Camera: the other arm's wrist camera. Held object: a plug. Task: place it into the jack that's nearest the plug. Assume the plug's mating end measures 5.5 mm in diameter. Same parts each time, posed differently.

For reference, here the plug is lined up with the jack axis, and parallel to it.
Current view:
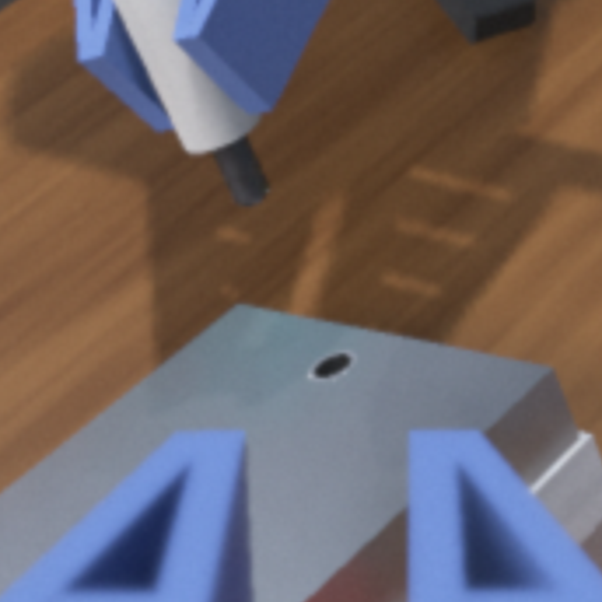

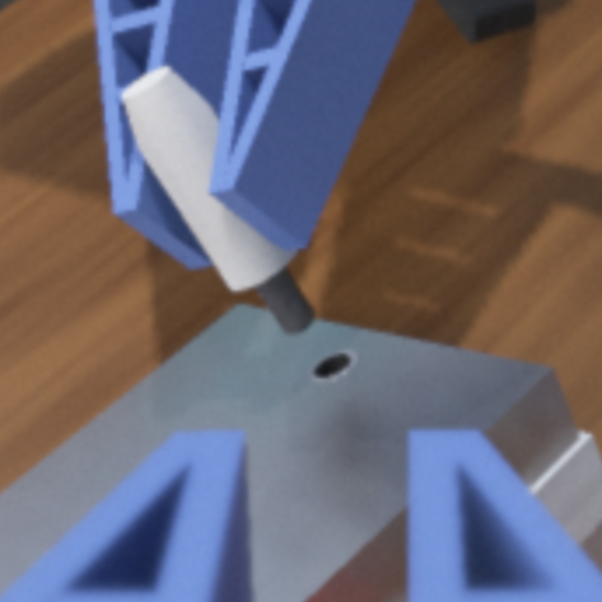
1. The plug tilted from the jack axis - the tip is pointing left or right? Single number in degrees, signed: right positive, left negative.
+7

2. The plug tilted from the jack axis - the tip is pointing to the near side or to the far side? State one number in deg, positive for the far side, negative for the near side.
-6

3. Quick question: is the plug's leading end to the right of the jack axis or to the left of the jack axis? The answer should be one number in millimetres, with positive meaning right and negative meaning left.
-1.5

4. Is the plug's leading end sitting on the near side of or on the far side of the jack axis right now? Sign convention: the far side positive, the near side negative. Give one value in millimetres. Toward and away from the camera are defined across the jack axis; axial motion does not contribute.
-0.4
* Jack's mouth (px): [332, 366]
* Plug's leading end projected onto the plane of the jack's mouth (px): [323, 371]
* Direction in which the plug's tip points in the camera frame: [0.47, 0.77, 0.43]

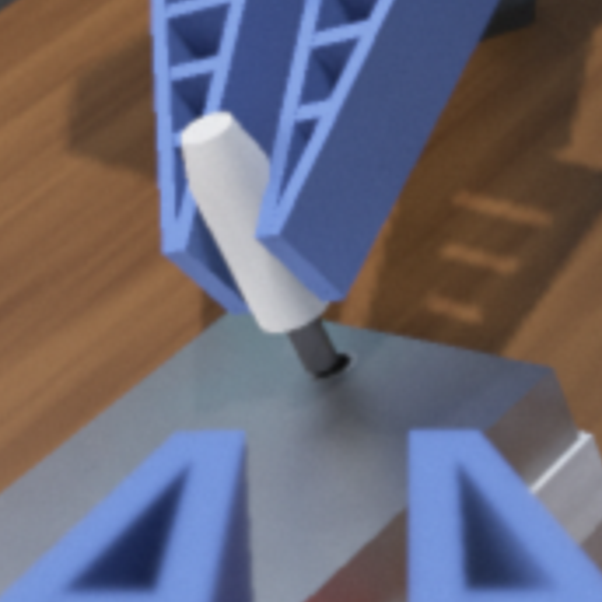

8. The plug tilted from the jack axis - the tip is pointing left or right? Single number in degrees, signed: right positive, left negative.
+1

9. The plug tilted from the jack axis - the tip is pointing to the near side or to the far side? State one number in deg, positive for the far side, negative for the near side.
+4

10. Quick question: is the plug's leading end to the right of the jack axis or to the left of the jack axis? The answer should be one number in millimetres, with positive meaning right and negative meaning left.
-1.3

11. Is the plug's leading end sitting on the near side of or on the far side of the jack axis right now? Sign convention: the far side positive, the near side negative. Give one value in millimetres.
+0.9
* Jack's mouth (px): [332, 366]
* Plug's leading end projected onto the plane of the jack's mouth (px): [323, 367]
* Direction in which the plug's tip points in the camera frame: [0.34, 0.75, 0.57]

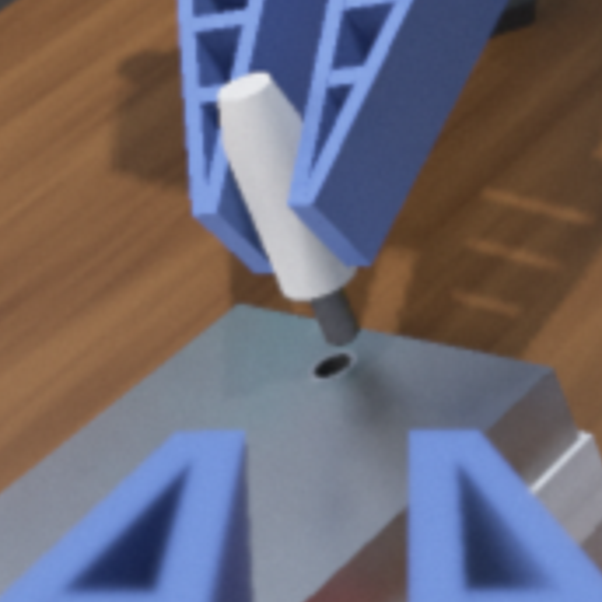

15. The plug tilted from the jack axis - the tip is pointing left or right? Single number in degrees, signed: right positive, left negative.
-2

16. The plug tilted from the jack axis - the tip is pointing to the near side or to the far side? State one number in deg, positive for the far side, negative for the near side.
+2

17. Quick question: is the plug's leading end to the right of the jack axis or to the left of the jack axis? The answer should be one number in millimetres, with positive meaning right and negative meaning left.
+3.3

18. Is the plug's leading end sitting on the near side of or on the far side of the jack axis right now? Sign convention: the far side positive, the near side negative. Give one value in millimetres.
+0.9
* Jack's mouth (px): [332, 366]
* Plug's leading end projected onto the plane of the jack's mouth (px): [351, 354]
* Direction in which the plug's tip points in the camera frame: [0.29, 0.79, 0.54]

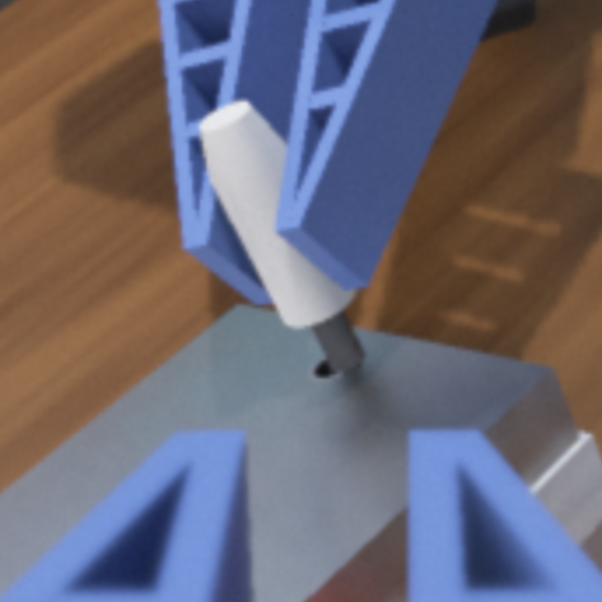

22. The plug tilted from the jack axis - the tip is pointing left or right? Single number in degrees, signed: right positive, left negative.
+2

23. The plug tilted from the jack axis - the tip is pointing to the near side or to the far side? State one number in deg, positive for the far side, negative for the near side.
-1

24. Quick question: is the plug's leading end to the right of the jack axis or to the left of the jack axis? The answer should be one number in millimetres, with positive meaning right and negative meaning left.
+2.5

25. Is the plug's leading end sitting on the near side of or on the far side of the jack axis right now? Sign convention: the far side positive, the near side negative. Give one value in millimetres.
-3.9
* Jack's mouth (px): [332, 366]
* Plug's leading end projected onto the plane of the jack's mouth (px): [353, 370]
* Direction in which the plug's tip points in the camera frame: [0.38, 0.78, 0.49]

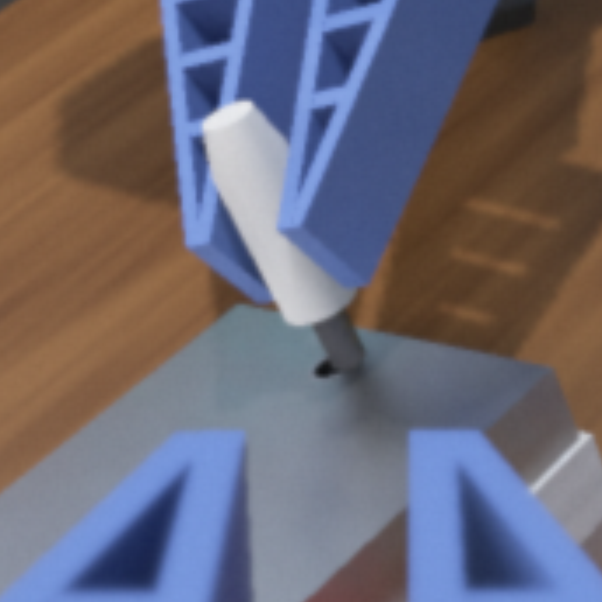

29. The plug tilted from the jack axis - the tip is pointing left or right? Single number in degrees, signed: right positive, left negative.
+2

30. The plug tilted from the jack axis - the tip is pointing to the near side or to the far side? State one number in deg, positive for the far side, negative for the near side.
-1

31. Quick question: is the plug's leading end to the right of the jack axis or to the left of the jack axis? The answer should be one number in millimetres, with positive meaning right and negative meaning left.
+2.8

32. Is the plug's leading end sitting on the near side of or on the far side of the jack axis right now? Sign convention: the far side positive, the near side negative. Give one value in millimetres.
-2.5
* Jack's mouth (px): [332, 366]
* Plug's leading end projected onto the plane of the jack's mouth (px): [352, 365]
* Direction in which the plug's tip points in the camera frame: [0.38, 0.78, 0.49]

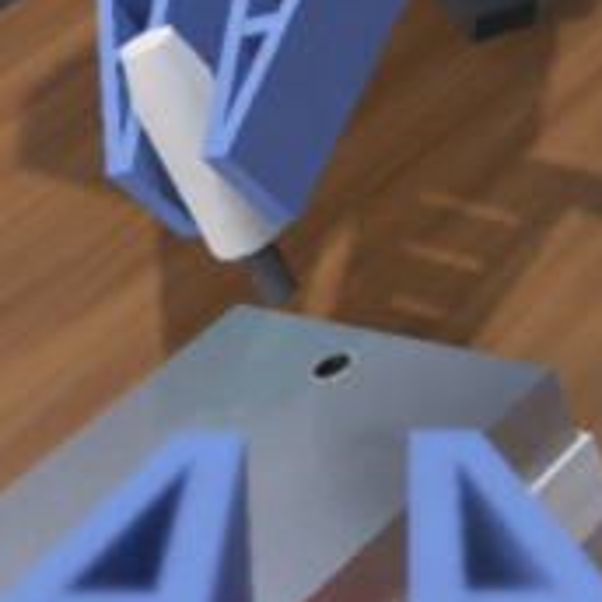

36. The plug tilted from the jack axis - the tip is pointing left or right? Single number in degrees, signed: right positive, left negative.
+3

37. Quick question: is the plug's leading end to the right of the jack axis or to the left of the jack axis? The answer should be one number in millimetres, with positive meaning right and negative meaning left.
-2.3

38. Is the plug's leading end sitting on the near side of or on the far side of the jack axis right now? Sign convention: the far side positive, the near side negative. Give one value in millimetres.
-1.3
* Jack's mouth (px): [332, 366]
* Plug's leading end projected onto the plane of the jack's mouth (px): [320, 376]
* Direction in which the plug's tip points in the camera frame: [0.38, 0.77, 0.51]

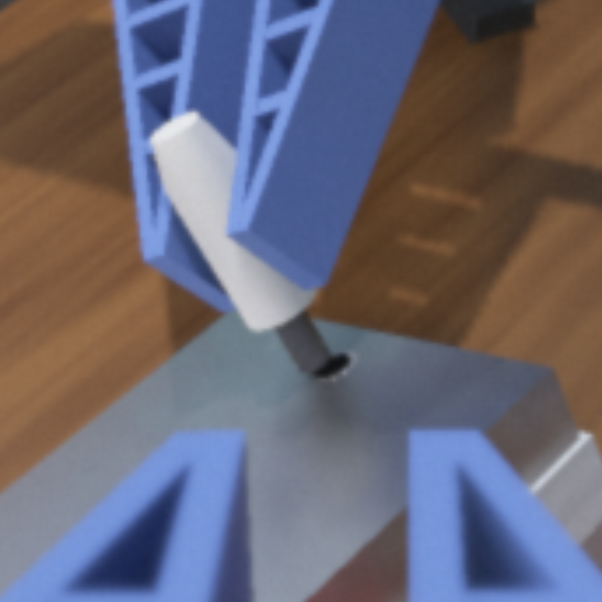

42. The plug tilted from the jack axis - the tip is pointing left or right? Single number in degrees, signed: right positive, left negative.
+5

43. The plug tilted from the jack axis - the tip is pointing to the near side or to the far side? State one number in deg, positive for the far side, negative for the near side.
-4

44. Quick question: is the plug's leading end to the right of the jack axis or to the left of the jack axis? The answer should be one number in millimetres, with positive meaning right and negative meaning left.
-2.0

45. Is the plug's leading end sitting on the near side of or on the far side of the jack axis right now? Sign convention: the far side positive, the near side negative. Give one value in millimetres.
+1.4
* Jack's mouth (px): [332, 366]
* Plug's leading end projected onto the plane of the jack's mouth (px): [318, 367]
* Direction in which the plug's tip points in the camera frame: [0.44, 0.77, 0.46]
